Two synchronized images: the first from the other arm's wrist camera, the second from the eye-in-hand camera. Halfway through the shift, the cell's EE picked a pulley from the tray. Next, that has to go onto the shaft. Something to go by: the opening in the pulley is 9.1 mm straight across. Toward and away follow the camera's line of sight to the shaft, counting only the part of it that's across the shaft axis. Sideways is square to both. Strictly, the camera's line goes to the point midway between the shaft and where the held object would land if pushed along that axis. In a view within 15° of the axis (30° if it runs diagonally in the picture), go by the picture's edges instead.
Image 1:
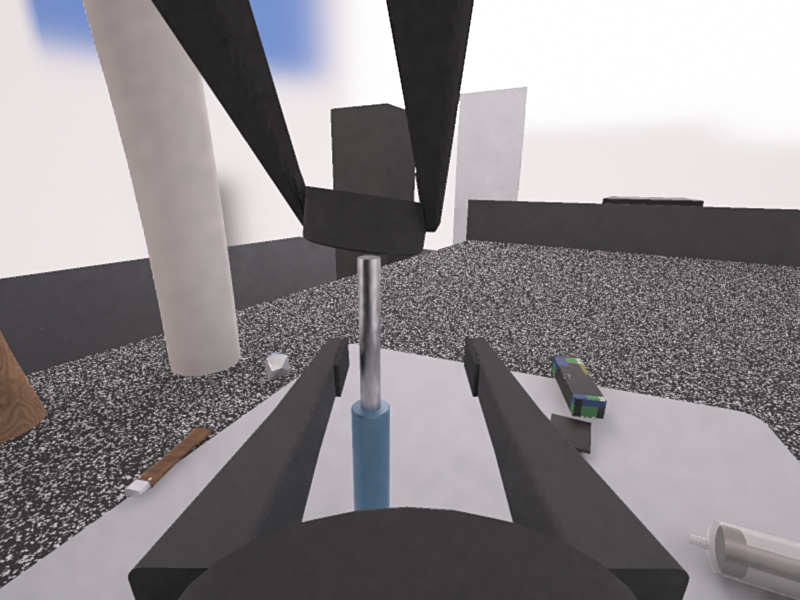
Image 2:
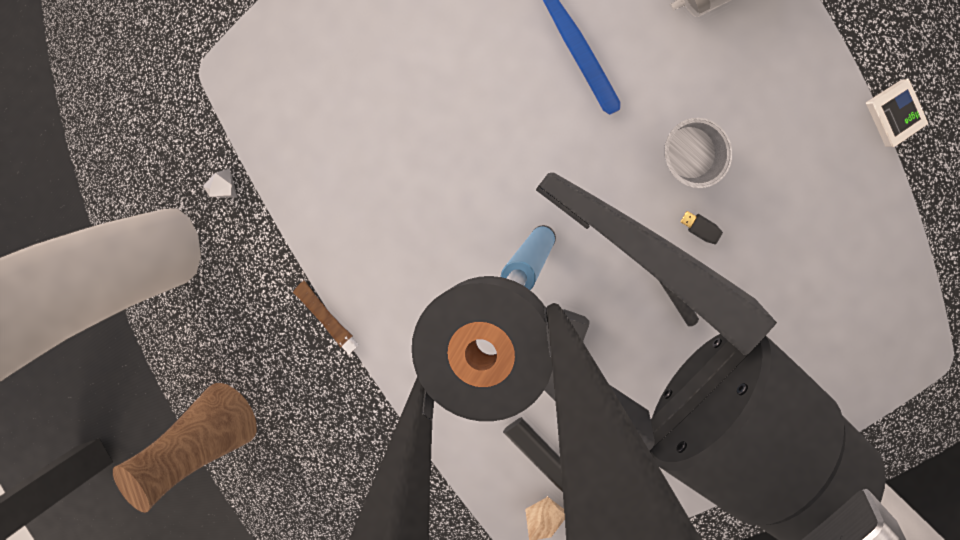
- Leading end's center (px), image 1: (363, 244)
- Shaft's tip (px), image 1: (368, 257)
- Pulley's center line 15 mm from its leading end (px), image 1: (368, 199)
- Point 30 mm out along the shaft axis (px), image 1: (367, 166)
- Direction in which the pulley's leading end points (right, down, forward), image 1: [-0.14, 0.96, 0.24]
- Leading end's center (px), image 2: (490, 340)
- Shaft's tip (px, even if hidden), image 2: (488, 325)
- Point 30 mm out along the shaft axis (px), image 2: (463, 364)
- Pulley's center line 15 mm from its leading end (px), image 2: (481, 353)
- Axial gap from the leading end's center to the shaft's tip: 5 mm
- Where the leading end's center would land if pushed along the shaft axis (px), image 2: (493, 334)
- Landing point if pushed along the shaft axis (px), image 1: (363, 259)

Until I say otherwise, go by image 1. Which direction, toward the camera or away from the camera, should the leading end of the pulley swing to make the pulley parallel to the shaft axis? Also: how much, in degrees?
Away, 1°

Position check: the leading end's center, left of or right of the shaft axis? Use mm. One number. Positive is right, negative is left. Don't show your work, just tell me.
-2

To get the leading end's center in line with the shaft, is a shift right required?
Yes

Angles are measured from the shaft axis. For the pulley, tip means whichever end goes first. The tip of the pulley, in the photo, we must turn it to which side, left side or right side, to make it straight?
right

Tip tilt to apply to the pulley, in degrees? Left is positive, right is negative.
-8°

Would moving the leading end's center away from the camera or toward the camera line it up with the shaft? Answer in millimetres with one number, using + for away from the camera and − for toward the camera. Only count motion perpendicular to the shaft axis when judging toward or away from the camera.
3

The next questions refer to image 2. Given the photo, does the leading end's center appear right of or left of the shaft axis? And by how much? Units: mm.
Right, 3 mm

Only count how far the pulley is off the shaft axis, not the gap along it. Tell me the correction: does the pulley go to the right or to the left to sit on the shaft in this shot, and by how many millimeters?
To the left, 3 millimeters
